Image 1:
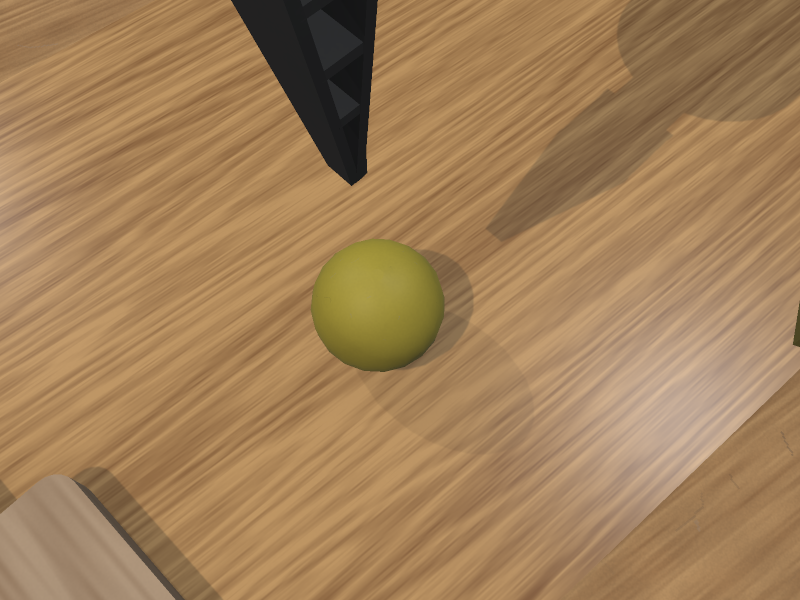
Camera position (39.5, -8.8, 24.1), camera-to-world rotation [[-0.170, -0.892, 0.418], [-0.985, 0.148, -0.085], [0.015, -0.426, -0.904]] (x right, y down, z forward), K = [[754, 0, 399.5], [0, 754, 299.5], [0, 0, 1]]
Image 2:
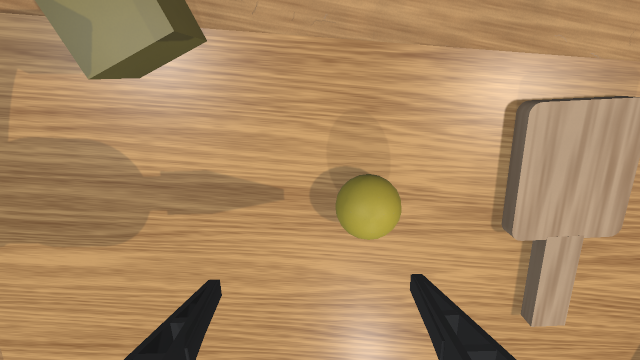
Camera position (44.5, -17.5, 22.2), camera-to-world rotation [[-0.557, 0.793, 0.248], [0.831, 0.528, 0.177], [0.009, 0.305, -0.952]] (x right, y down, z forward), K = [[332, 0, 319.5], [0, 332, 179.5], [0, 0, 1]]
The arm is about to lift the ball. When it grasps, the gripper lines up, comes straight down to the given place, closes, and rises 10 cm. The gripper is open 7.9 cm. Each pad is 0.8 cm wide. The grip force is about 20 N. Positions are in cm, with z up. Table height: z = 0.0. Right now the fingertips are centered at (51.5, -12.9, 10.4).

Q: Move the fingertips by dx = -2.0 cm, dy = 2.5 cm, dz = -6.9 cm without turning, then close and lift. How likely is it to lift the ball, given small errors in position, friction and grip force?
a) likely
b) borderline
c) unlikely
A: b
